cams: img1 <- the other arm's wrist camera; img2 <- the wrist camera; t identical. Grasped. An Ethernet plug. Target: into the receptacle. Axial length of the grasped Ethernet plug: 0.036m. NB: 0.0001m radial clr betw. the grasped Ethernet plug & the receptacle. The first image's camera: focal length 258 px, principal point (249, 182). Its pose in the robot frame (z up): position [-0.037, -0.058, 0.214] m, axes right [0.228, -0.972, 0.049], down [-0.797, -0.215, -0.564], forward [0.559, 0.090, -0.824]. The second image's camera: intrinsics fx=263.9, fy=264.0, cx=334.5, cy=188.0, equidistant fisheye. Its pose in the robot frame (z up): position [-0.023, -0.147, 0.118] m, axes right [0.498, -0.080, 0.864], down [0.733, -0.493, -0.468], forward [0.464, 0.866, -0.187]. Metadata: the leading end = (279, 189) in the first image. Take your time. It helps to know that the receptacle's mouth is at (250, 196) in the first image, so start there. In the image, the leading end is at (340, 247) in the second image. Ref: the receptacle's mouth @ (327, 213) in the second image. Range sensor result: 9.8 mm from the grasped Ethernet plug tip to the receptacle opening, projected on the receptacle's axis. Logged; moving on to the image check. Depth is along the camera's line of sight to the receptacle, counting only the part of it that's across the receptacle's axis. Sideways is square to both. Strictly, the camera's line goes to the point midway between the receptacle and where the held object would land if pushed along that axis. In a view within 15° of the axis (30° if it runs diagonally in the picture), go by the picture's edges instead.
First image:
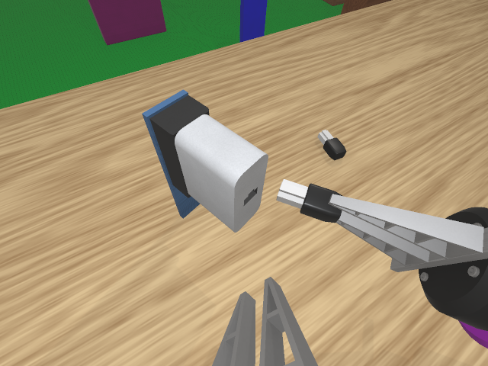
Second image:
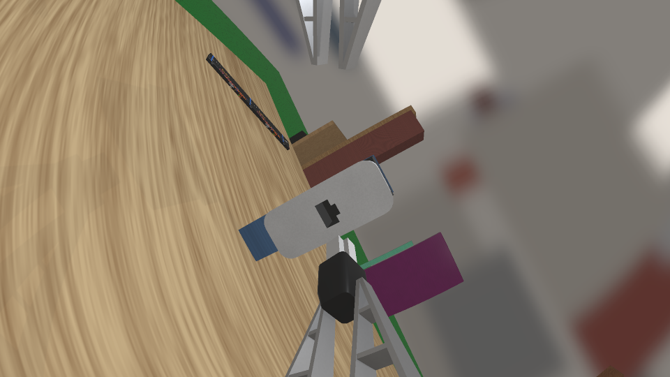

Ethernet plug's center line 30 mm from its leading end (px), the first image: (330, 206)
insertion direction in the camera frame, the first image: [-0.76, -0.56, 0.34]
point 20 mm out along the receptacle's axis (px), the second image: (317, 224)
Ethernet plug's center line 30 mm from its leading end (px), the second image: (344, 297)
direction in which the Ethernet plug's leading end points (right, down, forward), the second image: [-0.02, -0.38, 0.93]
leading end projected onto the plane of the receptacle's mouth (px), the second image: (343, 241)
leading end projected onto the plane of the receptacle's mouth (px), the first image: (266, 180)

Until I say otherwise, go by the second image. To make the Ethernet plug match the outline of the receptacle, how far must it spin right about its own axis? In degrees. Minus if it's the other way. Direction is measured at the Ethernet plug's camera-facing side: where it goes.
8

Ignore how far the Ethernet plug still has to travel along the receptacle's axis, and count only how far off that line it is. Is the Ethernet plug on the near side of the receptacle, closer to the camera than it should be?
No

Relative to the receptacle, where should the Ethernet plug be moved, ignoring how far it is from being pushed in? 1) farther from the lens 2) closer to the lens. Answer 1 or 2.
2

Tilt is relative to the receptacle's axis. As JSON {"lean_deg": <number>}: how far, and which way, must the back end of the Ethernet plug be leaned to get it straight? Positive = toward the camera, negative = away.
{"lean_deg": 9}

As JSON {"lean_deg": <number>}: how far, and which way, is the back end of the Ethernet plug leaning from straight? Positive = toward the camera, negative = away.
{"lean_deg": -9}

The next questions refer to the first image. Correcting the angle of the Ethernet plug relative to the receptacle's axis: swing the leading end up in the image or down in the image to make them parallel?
up

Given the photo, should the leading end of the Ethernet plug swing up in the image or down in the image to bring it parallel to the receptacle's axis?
up
